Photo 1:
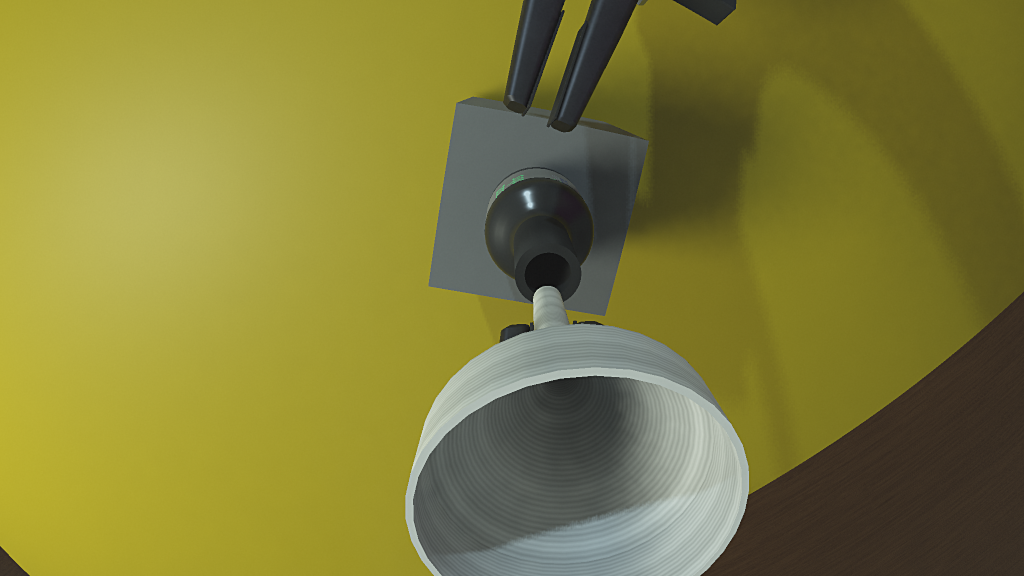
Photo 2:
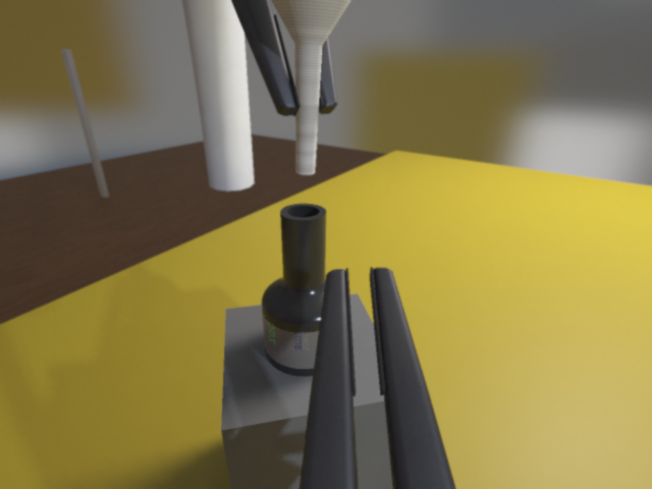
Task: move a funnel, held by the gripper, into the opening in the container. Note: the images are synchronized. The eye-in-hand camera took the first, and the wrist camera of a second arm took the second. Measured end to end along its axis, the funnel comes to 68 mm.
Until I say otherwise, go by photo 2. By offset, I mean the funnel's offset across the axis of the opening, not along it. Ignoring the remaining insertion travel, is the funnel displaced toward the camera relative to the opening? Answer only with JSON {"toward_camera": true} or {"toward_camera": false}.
{"toward_camera": false}
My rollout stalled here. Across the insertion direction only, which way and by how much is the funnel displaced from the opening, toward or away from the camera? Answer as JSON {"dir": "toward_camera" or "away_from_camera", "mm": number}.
{"dir": "away_from_camera", "mm": 0.9}
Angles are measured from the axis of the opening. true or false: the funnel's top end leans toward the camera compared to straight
true
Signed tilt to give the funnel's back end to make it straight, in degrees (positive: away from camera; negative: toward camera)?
+3°
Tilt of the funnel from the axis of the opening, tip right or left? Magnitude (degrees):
Left, 2°
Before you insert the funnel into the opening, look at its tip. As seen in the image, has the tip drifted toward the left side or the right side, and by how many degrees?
The left side, 2 degrees
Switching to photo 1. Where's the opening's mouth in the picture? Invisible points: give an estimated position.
(548, 275)
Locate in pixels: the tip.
(547, 299)
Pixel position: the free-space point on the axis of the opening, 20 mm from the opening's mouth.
(555, 309)
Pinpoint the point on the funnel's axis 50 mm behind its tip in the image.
(567, 427)
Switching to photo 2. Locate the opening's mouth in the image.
(303, 211)
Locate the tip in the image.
(305, 171)
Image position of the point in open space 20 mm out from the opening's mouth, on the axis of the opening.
(302, 152)
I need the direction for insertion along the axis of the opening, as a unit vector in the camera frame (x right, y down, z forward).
[-0.02, 0.89, 0.45]
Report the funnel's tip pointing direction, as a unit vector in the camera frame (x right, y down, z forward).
[-0.05, 0.87, 0.49]
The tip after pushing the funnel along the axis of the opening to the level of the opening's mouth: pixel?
(305, 210)
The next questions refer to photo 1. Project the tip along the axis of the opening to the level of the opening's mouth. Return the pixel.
(543, 277)
